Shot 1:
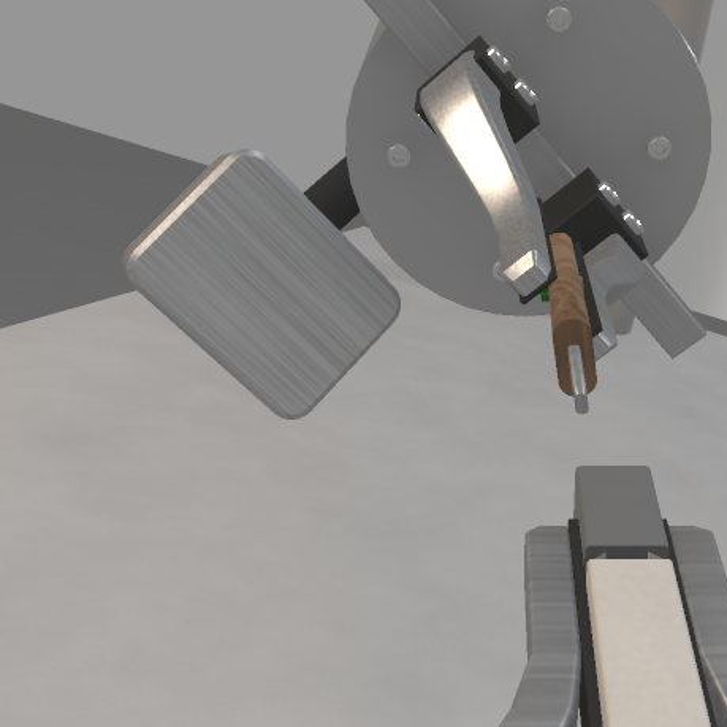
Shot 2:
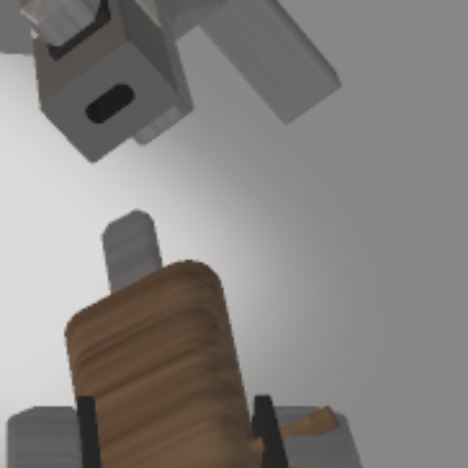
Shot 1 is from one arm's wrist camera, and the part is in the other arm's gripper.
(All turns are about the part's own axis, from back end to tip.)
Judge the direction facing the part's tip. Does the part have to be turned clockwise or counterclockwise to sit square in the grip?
Counterclockwise
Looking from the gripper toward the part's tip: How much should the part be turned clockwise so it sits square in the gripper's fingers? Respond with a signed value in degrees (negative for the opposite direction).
32
